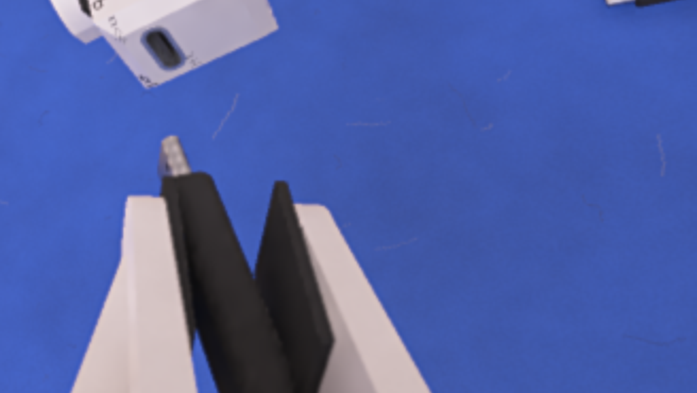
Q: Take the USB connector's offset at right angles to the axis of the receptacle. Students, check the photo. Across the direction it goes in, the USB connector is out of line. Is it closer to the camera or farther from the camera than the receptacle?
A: Farther
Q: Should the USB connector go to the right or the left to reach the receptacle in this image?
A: The right
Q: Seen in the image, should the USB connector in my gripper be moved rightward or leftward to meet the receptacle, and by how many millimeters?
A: Rightward, 3.1 mm
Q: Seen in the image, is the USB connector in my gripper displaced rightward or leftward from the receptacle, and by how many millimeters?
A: Leftward, 3.1 mm
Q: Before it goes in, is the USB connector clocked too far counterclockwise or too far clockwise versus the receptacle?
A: clockwise
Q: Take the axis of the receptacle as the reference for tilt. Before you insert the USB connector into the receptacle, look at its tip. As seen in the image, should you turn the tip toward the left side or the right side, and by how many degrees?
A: The right side, 6 degrees
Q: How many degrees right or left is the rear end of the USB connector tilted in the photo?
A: 6° right.
